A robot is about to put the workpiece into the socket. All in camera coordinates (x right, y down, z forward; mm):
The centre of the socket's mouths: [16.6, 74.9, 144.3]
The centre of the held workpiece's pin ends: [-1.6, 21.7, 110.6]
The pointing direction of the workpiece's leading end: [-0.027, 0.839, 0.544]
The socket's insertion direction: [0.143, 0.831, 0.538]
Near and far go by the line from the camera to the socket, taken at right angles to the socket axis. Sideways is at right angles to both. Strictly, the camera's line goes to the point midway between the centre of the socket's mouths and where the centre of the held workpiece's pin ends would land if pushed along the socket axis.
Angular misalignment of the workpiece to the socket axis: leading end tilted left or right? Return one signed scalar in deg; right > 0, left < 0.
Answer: -10
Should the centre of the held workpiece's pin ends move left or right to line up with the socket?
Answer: right
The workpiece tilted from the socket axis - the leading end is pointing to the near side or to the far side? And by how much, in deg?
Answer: 1° to the far side
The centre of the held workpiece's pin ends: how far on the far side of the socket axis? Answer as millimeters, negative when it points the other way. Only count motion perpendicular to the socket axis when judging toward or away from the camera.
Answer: 1.5
